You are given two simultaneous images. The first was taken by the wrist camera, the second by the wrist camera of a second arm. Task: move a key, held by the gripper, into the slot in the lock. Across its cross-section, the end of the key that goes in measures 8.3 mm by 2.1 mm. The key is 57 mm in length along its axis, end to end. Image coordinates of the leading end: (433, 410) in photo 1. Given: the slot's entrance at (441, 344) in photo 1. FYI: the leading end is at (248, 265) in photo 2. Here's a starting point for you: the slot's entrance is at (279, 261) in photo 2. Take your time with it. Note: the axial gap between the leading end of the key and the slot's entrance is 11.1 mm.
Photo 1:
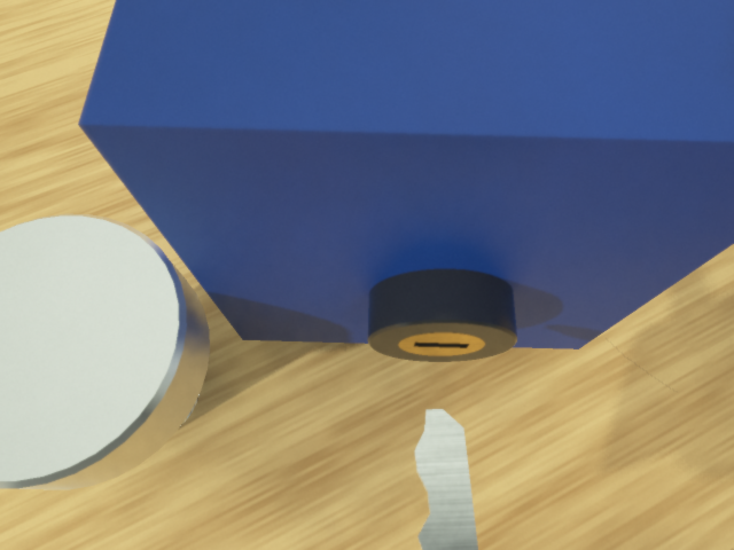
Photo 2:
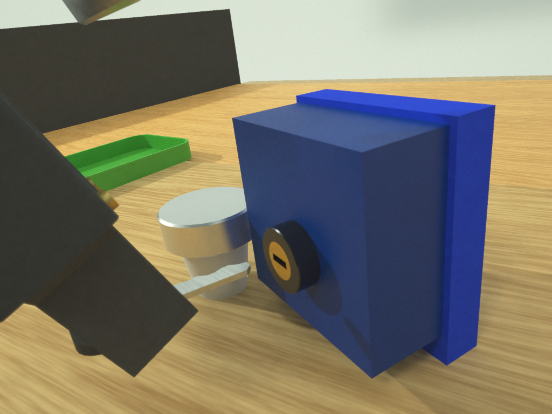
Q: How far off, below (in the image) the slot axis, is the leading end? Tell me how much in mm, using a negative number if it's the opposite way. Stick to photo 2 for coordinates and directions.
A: -2.5
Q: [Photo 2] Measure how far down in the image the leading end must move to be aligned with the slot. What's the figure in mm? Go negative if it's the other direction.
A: 2.5
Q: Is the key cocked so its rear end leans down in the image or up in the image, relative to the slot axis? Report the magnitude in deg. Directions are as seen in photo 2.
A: up, 1 deg
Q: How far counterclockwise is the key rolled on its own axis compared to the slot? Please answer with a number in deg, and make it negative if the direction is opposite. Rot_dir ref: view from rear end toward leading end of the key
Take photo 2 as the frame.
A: 3
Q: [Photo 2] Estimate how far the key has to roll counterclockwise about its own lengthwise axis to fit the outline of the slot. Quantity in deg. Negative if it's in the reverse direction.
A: -3
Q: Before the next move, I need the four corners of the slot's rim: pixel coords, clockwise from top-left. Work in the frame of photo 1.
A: (415, 341), (469, 343), (466, 347), (413, 346)
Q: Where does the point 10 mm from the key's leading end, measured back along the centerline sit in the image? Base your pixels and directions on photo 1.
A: (440, 479)
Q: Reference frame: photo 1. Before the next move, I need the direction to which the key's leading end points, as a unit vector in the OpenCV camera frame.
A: [-0.04, -0.89, 0.45]
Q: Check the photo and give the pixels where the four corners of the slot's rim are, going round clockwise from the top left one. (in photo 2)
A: (272, 252), (286, 262), (286, 269), (273, 259)
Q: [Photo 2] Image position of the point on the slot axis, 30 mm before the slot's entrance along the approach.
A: (200, 293)
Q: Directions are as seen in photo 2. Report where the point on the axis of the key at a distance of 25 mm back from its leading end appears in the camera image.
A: (179, 291)
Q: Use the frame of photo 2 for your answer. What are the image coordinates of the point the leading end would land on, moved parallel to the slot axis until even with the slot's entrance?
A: (276, 254)
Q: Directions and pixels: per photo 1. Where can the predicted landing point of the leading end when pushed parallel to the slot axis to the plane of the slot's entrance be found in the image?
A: (432, 341)
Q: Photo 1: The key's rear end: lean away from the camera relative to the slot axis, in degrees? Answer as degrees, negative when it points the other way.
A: -3
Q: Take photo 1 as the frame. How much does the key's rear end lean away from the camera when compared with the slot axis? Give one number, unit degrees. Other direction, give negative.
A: -3
